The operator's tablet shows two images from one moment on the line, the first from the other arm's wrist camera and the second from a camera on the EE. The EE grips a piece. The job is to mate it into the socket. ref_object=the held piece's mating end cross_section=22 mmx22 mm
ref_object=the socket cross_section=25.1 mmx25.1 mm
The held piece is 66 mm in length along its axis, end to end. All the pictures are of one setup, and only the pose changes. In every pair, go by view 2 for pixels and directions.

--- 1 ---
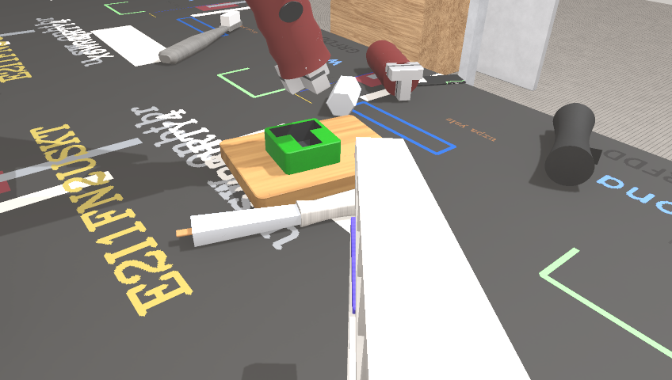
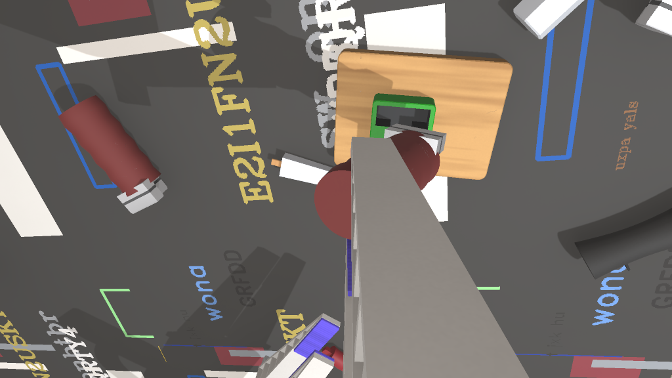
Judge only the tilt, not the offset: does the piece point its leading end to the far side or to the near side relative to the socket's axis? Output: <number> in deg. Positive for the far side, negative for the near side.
10.7
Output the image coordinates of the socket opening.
(400, 132)
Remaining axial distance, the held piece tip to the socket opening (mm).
23.8 mm

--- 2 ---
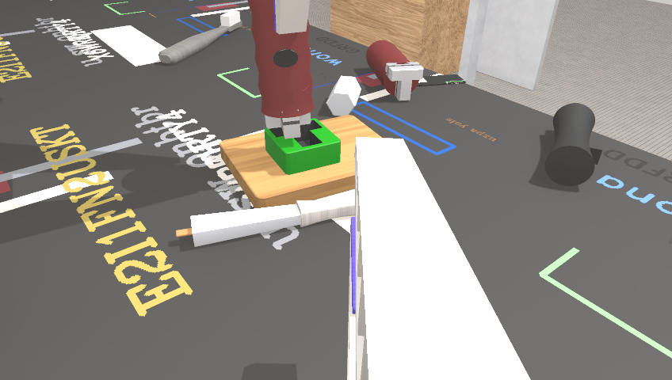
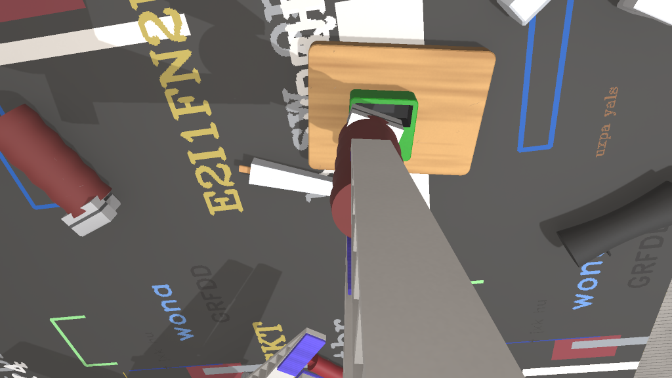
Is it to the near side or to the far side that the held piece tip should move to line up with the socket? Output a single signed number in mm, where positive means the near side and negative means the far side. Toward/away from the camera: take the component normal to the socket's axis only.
-1.4
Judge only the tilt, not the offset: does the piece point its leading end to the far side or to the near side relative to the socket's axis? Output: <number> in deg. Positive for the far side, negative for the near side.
3.6
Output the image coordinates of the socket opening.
(381, 130)
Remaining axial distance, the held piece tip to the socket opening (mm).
4.0 mm
